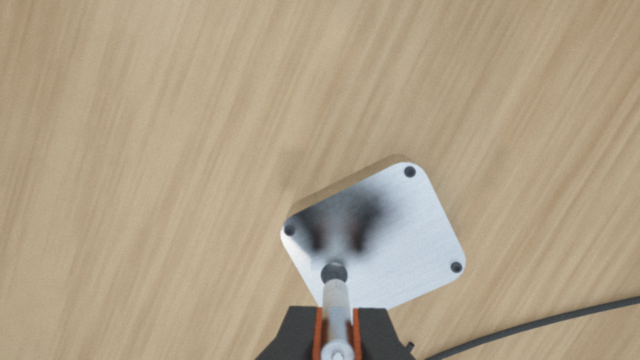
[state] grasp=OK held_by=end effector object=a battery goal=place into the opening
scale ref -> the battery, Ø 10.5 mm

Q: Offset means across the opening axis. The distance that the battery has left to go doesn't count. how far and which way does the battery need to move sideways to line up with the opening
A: 0.7 mm left
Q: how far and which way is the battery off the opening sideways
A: 0.7 mm right
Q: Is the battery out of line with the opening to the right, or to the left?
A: right
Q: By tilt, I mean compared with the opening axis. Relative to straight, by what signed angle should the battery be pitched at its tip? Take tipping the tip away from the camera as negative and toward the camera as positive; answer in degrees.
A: +3°
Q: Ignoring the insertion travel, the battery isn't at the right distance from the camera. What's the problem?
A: It's too far from the camera.
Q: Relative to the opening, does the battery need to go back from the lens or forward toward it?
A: Forward toward the lens, 1.7 mm.
